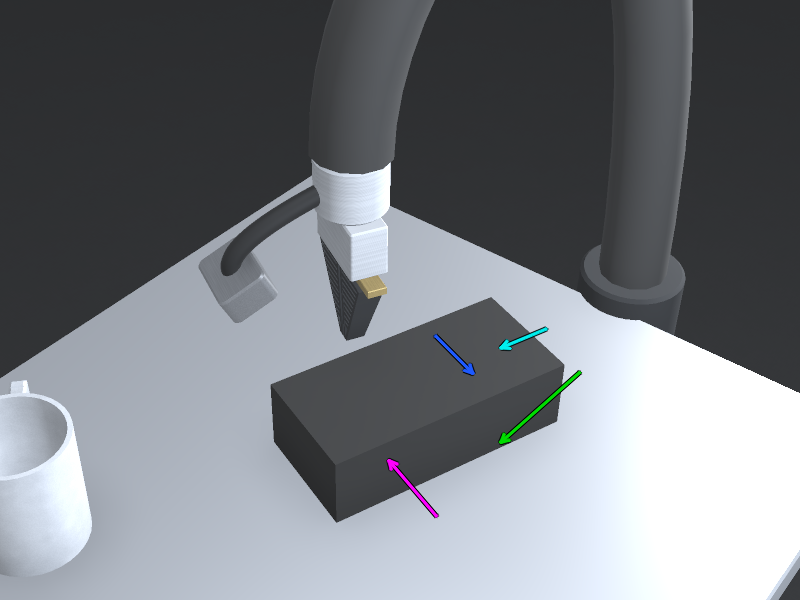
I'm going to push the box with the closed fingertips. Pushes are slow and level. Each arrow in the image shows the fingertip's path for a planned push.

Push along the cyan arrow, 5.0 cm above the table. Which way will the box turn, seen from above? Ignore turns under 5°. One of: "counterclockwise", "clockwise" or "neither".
neither
